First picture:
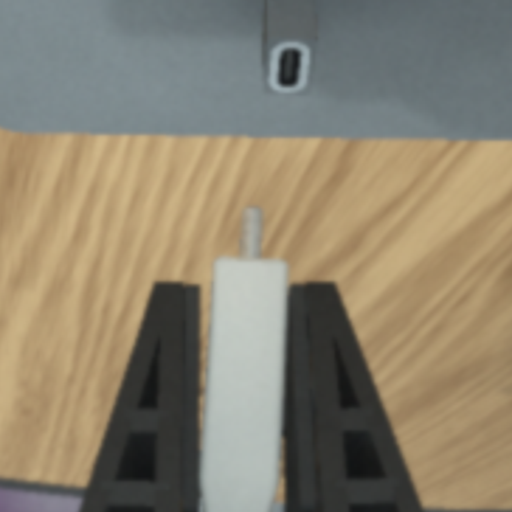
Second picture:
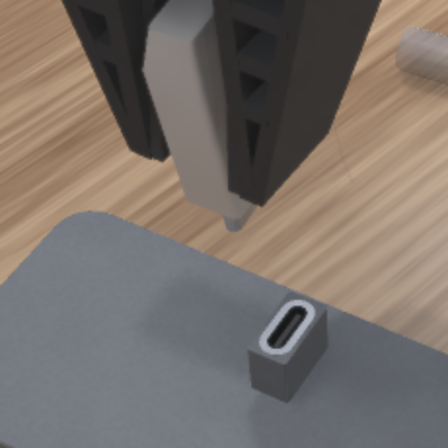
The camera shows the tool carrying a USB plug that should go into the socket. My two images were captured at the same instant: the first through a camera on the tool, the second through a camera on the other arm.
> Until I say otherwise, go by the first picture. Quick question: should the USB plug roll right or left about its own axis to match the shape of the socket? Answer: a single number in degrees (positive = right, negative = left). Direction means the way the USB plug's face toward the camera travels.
-0.4
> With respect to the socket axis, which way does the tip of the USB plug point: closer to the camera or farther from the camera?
closer
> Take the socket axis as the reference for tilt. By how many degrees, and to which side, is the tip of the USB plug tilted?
2.8° to the right
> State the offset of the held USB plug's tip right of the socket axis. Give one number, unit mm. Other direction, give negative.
-5
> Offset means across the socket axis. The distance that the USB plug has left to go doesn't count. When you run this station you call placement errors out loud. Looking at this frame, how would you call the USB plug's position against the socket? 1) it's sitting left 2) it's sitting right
1
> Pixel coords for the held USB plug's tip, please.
[251, 218]
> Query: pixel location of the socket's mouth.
[289, 67]
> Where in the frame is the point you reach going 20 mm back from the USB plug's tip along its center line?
[243, 383]
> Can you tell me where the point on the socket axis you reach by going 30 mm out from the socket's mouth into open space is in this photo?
[295, 275]
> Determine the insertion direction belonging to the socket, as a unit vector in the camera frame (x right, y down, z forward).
[0.03, -0.82, 0.57]
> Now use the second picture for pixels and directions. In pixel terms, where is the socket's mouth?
[287, 327]
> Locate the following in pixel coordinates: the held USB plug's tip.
[246, 209]
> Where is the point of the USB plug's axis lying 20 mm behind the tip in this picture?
[218, 111]
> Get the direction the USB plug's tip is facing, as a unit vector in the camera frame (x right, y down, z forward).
[0.06, 0.56, 0.83]
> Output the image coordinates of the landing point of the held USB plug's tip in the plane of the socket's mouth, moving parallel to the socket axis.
[256, 315]
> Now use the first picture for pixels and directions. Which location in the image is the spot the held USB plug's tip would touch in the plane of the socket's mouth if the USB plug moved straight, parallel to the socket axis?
[250, 68]
